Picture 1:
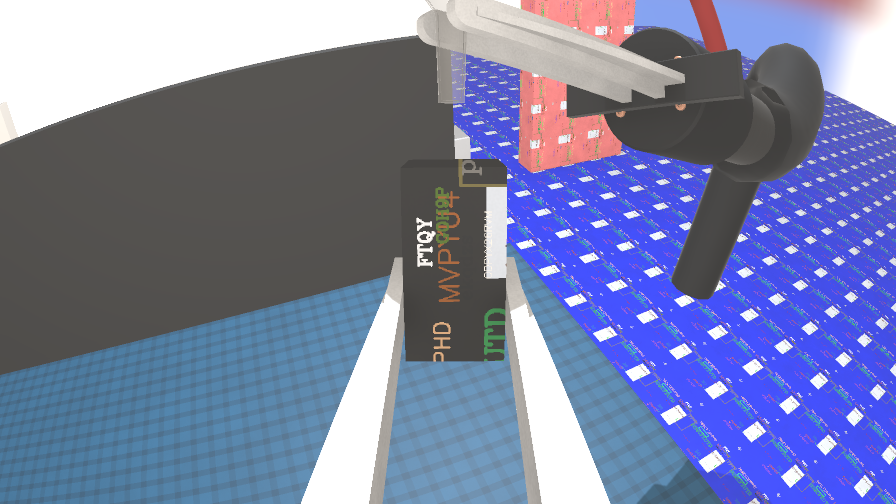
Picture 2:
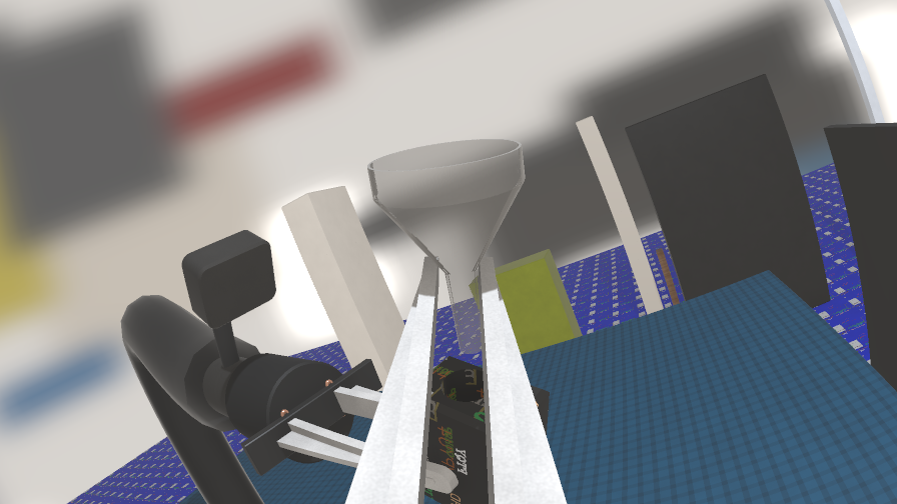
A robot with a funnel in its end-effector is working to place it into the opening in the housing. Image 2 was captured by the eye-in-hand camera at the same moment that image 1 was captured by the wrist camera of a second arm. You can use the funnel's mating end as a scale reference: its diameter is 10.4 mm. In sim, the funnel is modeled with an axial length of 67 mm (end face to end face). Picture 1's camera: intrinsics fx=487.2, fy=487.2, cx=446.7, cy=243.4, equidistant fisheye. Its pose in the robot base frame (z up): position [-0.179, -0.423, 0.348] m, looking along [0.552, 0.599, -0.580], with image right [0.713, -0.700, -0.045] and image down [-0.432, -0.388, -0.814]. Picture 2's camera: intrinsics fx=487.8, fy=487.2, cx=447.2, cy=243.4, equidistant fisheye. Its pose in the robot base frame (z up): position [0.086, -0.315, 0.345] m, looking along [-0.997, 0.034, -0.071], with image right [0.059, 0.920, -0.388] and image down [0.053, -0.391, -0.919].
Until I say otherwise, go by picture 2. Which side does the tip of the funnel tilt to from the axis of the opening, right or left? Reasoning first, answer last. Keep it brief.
Tip at (471, 347)
50 mm back along its center line: (451, 207)
If it were straight, that would be at (464, 208)
The difference has a component of 12.5 px left
At about 3.33 px/mm, that's 12.5 / 3.33 = 3.8 mm
Its rear end leans asin(3.8 / 50) = 4° that way, so its tip points right
So: right
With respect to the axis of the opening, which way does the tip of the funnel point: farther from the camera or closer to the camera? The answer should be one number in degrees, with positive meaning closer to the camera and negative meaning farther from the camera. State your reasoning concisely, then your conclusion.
If it were straight, the funnel would be seen about 55° from end-on
It's seen about 58° from end-on
Its rear end leans 58 - 55 = 3° farther from the camera, so its tip points closer to the camera
So: 3
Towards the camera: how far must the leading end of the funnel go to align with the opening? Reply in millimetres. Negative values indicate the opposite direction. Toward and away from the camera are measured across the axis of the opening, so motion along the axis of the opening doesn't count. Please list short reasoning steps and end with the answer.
Picture 2: tip at (471, 347), opening at (467, 384)
Picture 1: tip at (451, 102), opening at (450, 159)
Let g be the gap along the axis, d the offset away from picture 2's camera, and s the offset to the right in picture 2
s ≈ 2.3 mm
In picture 2 it looks 12.7 mm out along the axis: 0.78 g + 0.63 d - 0.01 s = 12.7
In picture 1 it looks 0.6 mm across the axis (right is positive): -0.81 d - 0.59 s = 0.6
Solving: g = 18.3 mm, d = -2.4 mm
So: -2.4
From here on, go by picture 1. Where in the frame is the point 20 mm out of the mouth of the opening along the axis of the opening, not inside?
(449, 96)
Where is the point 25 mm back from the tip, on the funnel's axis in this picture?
(451, 26)
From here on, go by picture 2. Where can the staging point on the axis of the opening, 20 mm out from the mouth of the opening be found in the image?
(464, 340)
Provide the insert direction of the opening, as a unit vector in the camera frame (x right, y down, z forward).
[0.07, 0.92, 0.38]
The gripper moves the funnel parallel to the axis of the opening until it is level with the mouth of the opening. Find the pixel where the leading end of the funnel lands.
(473, 388)
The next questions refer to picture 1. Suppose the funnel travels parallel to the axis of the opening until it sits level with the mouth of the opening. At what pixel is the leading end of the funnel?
(452, 159)
